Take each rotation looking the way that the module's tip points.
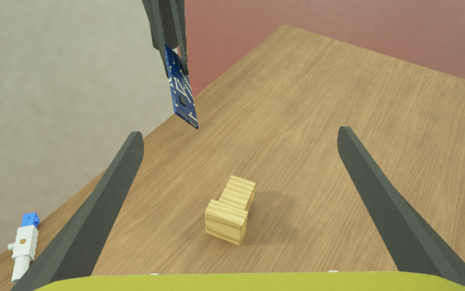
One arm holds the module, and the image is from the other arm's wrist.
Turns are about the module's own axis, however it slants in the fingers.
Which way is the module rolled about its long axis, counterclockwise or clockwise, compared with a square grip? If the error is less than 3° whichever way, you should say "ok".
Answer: Clockwise
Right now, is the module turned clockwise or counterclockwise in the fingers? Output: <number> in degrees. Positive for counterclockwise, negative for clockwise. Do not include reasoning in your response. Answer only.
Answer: -27
